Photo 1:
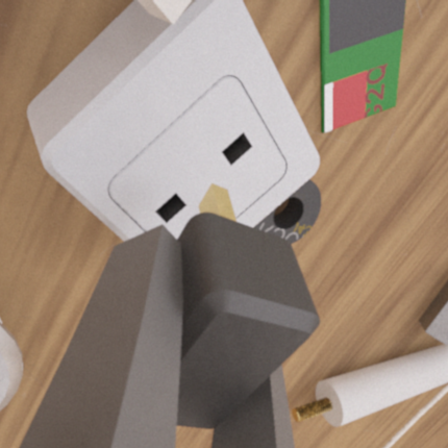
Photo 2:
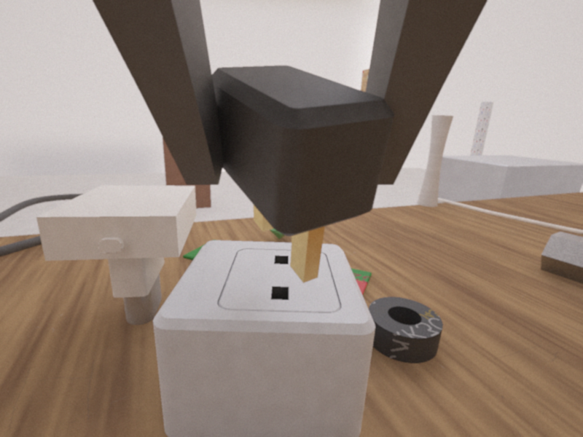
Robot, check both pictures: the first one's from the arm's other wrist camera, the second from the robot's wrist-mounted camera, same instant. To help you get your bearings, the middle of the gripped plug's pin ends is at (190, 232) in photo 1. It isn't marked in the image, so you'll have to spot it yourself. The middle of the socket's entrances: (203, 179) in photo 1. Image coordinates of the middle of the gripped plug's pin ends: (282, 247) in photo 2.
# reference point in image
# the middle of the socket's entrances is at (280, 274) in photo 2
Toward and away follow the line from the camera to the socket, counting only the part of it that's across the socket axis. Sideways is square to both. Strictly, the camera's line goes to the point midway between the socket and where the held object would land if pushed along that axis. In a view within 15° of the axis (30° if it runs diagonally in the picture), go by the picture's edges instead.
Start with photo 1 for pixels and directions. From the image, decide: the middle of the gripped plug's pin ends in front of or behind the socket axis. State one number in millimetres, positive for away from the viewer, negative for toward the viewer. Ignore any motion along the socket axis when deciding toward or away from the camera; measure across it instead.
0
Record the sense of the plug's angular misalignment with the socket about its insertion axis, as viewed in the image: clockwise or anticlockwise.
anticlockwise
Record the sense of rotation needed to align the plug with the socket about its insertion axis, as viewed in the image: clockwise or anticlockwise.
clockwise
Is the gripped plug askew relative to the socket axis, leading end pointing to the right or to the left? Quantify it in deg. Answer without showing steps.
17° right
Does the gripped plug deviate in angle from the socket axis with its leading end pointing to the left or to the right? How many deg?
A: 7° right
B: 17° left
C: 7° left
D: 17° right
D
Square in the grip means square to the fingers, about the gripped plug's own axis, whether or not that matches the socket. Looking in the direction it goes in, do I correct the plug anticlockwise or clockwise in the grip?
clockwise
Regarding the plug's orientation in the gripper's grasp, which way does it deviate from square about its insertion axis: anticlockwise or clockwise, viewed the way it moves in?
Anticlockwise
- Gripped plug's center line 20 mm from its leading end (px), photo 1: (201, 295)
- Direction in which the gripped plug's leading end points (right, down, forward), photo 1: [-0.15, -0.76, 0.63]
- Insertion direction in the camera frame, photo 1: [-0.39, -0.60, 0.70]
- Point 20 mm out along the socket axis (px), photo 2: (283, 212)
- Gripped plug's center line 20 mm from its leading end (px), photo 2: (285, 178)
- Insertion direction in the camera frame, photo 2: [-0.04, 0.95, 0.30]
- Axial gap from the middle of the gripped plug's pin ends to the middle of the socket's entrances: 14 mm
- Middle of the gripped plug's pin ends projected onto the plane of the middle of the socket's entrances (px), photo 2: (280, 292)
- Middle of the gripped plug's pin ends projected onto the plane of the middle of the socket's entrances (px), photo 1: (171, 208)
